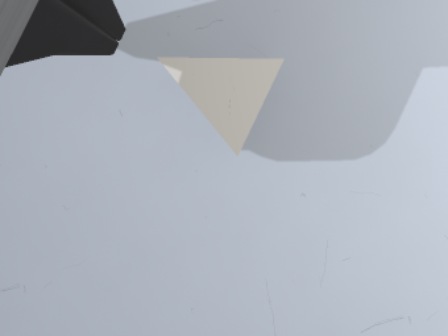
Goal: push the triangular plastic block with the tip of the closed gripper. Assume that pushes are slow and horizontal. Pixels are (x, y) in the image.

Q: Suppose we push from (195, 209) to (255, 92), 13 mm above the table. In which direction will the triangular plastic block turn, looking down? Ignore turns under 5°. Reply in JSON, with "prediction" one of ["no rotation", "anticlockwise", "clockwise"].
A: {"prediction": "anticlockwise"}

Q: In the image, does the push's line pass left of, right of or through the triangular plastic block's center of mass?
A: Right of it

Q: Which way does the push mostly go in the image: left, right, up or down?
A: up
